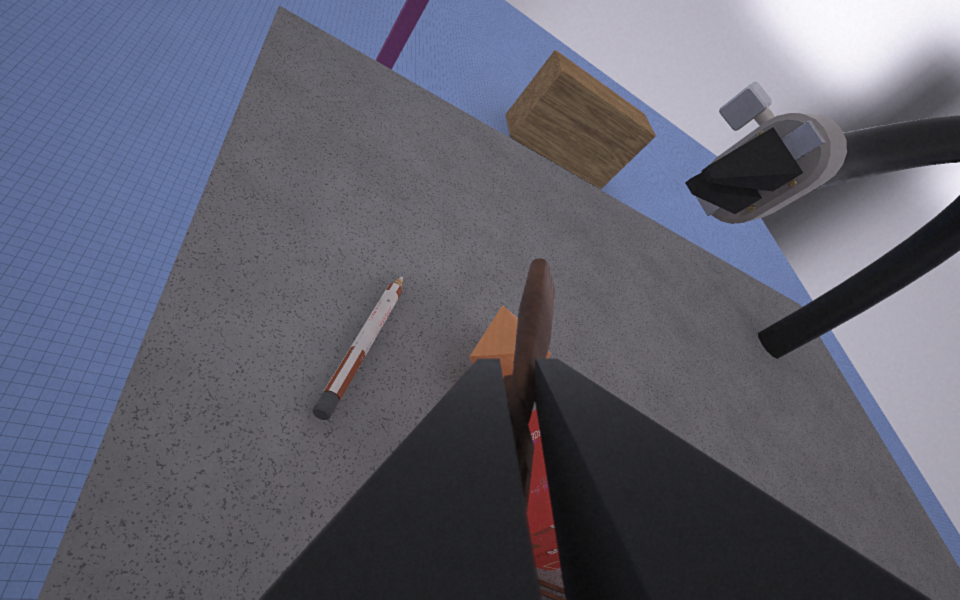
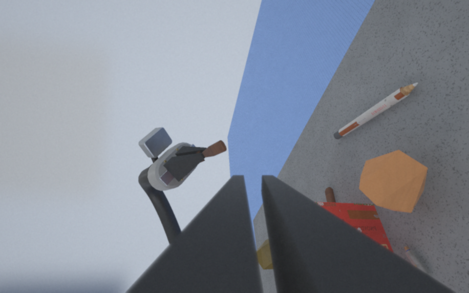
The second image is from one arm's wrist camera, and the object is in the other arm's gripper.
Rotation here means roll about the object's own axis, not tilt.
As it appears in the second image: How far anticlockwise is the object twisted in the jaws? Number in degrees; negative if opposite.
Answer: -16
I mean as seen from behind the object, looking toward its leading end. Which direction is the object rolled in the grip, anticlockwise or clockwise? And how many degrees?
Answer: Anticlockwise, 16 degrees
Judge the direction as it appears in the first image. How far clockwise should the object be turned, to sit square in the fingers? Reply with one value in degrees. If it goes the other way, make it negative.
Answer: +16
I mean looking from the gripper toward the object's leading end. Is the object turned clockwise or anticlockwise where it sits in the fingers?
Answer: Anticlockwise
